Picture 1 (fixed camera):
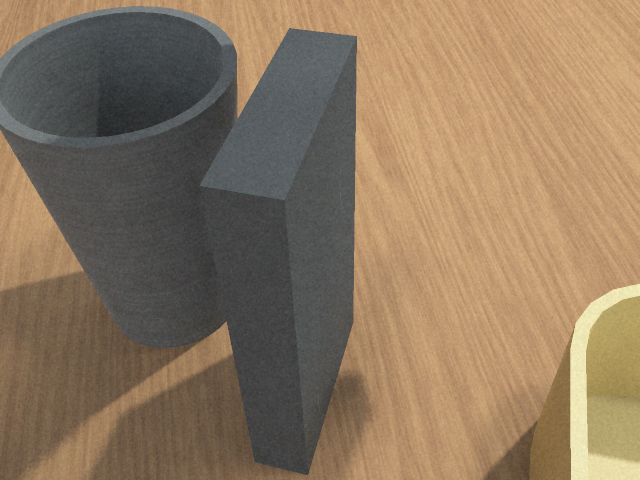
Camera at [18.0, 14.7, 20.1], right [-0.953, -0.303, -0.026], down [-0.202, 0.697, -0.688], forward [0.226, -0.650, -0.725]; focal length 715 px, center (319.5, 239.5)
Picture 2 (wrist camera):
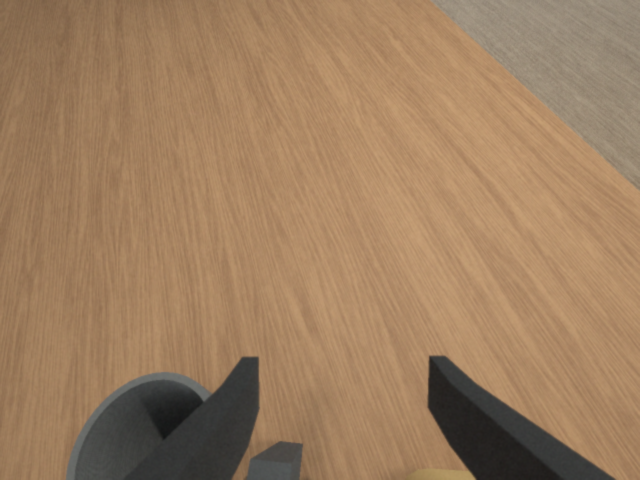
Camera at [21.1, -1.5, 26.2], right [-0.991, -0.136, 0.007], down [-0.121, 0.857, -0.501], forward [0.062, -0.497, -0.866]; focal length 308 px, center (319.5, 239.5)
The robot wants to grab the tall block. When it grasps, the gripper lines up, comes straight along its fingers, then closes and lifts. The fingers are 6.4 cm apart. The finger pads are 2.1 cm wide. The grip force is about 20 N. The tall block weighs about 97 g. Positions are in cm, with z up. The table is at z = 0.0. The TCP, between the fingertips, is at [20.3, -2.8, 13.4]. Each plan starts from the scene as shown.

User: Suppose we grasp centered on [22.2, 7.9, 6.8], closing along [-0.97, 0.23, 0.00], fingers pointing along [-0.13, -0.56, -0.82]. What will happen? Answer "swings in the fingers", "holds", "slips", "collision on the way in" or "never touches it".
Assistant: never touches it

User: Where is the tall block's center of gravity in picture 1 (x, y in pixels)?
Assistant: [299, 274]

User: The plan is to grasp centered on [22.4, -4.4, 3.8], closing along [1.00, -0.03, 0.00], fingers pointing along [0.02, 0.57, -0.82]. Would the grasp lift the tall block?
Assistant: No.

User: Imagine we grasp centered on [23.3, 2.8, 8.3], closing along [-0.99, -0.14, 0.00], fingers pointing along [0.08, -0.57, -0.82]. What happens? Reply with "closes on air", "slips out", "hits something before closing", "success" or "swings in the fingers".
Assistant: hits something before closing
